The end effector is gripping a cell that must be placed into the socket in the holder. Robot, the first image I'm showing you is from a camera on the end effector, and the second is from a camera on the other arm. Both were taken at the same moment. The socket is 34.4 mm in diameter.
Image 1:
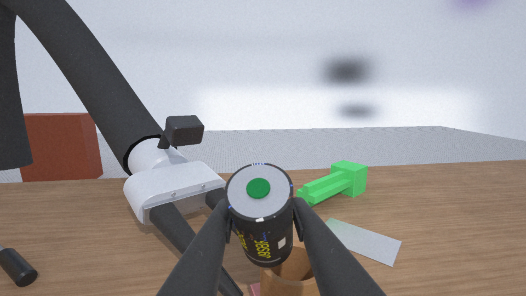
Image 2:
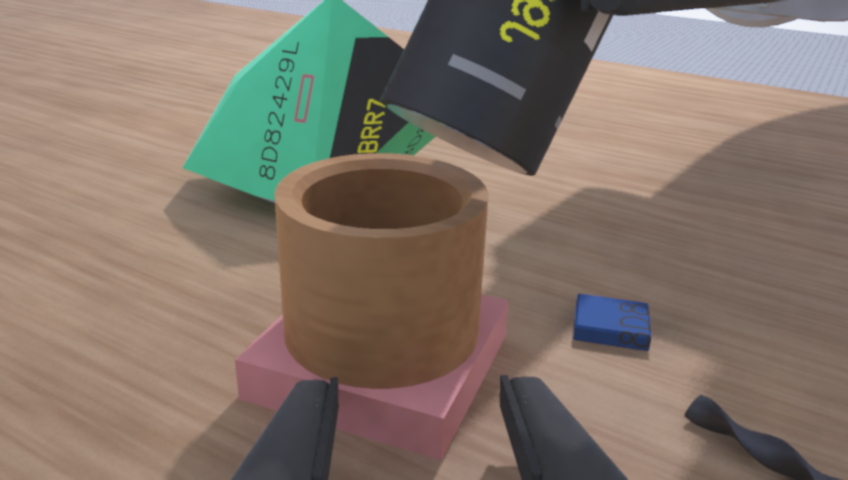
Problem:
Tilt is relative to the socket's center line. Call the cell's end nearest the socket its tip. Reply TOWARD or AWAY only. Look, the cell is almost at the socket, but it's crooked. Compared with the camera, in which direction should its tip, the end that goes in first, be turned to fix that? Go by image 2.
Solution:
AWAY
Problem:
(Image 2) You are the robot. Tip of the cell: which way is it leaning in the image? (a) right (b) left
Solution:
b
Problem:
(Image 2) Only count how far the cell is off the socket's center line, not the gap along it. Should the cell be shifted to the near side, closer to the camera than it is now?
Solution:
No
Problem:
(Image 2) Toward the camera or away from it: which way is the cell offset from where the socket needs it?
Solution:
Toward
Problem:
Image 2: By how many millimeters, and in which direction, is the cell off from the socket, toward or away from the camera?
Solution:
9.9 mm toward the camera
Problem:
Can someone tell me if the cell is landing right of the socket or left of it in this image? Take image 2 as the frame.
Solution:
It's landing right of it.
